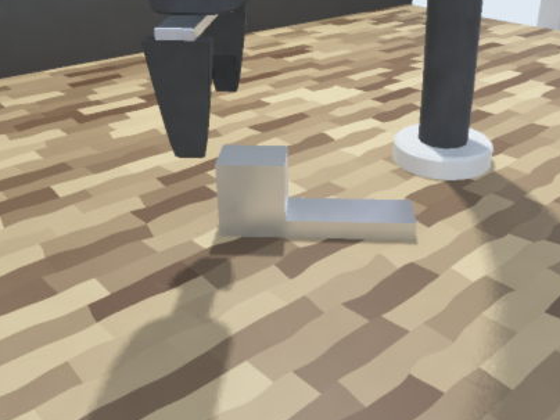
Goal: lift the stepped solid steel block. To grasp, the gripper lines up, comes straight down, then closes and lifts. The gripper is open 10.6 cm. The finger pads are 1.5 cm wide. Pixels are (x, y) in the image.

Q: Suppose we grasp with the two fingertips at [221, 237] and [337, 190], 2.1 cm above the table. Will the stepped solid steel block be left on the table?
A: Yes.
